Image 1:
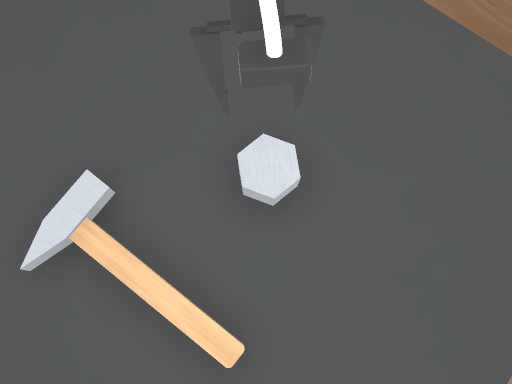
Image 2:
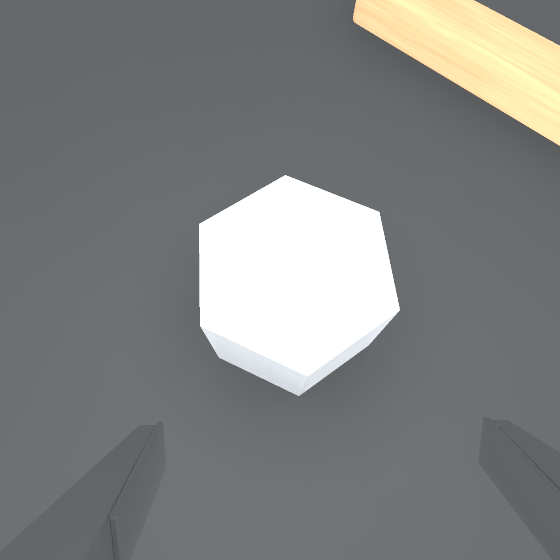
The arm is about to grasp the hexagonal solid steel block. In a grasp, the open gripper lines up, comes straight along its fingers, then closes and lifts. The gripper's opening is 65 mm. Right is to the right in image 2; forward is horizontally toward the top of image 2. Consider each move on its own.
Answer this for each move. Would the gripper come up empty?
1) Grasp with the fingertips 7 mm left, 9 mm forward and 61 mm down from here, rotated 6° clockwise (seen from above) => Yes.
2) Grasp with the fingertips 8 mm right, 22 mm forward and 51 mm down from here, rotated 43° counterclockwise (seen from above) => Yes.
